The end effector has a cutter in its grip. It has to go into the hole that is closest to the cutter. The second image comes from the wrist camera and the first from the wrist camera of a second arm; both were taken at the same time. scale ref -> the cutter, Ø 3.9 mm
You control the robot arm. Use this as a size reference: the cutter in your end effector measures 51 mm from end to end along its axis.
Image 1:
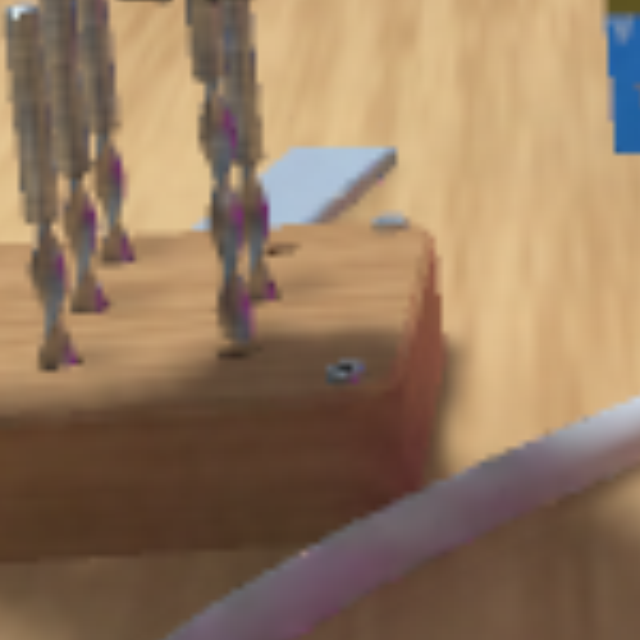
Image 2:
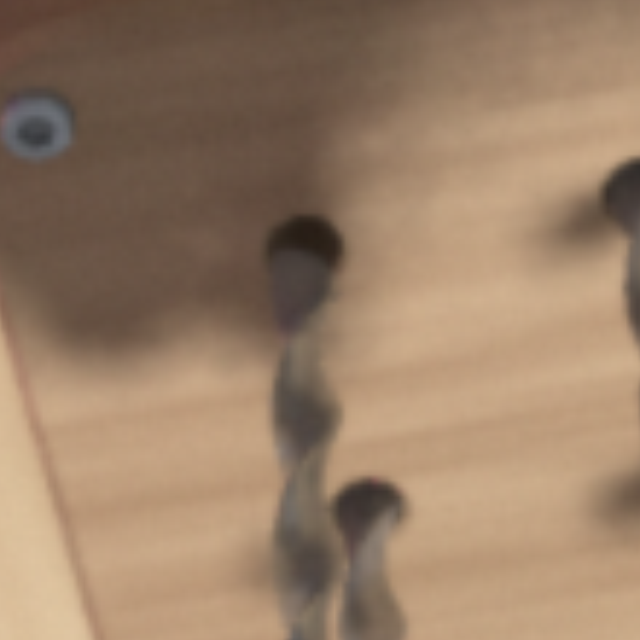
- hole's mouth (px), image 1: [238, 350]
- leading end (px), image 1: [237, 338]
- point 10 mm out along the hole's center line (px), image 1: [229, 258]
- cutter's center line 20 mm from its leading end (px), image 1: [218, 152]
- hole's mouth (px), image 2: [305, 251]
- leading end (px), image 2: [305, 266]
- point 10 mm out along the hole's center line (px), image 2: [306, 378]
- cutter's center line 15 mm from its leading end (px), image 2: [308, 466]
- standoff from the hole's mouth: 1.3 mm
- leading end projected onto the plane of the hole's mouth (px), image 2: [305, 251]
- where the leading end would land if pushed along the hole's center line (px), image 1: [238, 350]
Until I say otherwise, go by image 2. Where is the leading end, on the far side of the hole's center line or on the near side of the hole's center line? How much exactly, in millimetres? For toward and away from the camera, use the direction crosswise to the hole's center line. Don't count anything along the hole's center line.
0.0 mm
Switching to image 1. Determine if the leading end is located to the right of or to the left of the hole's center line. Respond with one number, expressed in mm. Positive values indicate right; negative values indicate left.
0.0
